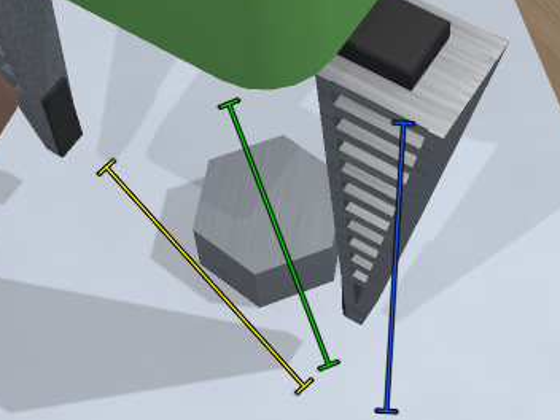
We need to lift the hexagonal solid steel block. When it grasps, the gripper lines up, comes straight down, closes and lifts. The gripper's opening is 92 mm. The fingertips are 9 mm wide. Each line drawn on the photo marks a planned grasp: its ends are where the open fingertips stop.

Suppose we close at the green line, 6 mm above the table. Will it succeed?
Yes.
